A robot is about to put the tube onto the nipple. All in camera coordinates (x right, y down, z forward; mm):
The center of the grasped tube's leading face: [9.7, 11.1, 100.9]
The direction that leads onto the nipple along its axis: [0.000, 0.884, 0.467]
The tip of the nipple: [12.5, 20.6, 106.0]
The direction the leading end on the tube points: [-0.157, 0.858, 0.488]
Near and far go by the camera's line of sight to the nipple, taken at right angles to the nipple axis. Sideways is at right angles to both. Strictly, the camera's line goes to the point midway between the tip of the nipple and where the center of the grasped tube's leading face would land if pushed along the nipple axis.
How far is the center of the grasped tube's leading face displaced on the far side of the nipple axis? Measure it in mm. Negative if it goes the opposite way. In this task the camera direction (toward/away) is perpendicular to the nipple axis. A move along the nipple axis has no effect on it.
0
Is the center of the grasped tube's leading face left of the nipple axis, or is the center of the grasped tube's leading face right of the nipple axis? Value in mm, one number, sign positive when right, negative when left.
-3
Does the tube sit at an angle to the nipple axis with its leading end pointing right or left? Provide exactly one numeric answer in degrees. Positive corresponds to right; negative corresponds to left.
-9
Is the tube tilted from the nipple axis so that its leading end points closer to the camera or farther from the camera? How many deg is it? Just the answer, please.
Farther, 1 deg
